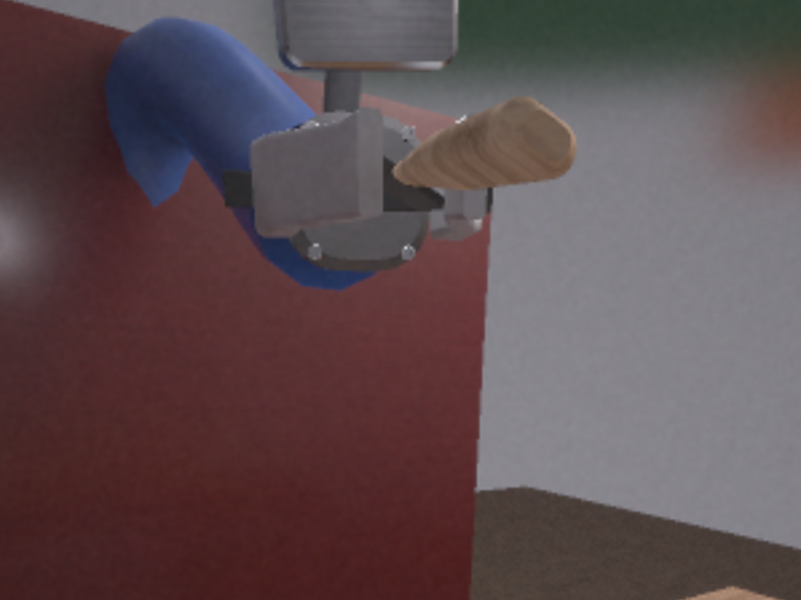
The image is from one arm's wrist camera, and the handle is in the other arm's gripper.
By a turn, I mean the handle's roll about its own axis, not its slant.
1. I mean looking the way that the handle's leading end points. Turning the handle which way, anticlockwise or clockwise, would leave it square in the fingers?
clockwise

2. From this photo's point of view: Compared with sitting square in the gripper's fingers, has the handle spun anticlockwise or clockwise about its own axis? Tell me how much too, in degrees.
clockwise, 29°
